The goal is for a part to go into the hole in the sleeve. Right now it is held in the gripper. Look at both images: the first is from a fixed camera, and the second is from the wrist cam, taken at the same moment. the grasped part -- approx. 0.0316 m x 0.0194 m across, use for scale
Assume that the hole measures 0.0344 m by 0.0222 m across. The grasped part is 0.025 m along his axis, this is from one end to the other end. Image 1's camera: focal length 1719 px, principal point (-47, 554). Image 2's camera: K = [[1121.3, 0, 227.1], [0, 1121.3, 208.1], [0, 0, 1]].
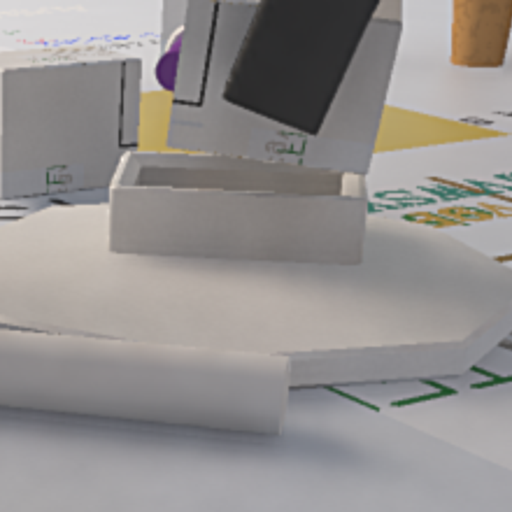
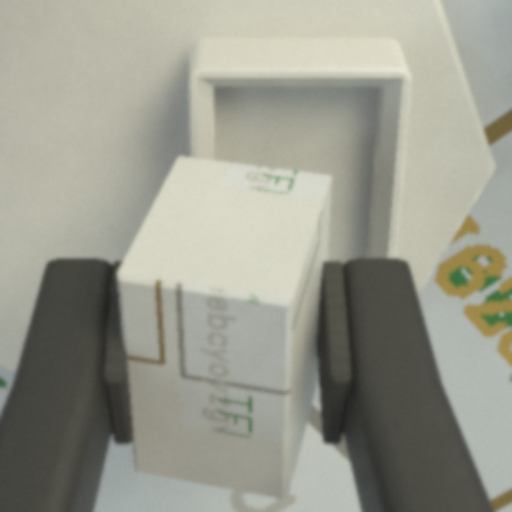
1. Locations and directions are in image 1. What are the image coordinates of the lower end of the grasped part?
(268, 135)
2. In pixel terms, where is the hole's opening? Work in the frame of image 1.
(240, 172)
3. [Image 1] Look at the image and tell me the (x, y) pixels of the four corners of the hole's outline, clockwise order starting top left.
(141, 154), (344, 163), (347, 193), (130, 183)
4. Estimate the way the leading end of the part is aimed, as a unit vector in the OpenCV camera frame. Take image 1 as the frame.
[-0.06, 0.76, 0.64]
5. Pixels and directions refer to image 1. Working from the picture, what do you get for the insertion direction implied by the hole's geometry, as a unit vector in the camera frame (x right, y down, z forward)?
[0.00, 0.91, 0.42]
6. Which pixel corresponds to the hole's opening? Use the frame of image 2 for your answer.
(295, 208)
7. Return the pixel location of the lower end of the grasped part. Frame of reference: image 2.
(254, 263)
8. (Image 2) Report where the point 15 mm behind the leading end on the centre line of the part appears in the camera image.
(227, 338)
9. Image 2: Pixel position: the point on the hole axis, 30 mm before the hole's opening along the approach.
(309, 341)
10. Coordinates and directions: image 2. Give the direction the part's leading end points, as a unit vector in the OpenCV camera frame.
[0.24, -0.57, 0.79]
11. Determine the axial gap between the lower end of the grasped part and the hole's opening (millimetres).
7.4 mm
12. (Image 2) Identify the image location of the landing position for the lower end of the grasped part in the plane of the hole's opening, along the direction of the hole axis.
(253, 234)
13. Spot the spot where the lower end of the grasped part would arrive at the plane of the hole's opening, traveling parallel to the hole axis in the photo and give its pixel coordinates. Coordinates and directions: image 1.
(264, 181)
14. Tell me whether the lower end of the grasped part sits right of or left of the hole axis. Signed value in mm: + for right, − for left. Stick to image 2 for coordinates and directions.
-6.0
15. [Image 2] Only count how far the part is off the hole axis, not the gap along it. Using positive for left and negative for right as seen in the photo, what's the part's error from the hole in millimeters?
+6.0 mm
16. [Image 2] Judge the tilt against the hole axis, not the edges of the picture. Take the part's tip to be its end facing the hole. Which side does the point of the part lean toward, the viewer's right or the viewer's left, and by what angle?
The viewer's right, 15°
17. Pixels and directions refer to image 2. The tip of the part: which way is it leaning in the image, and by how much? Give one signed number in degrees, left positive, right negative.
-15°
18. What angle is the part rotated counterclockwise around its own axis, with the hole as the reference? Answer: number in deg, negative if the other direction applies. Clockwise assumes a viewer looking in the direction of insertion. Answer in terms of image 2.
0
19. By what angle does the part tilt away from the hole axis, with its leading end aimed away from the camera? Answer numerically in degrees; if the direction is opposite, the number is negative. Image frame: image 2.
-5
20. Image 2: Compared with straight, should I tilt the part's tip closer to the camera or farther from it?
Farther from the camera.
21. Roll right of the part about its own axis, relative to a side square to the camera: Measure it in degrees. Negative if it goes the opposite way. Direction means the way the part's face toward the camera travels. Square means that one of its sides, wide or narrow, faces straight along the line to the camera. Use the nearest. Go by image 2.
-16
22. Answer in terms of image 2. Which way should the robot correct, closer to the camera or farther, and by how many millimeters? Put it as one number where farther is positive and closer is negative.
-3.6 mm
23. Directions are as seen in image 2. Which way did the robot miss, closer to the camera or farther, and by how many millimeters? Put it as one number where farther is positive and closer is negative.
+3.6 mm
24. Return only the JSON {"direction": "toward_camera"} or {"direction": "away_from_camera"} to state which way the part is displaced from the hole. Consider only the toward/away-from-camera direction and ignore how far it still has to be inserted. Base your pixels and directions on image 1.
{"direction": "toward_camera"}
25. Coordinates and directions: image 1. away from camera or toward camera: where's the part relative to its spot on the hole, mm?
toward camera, 5.7 mm
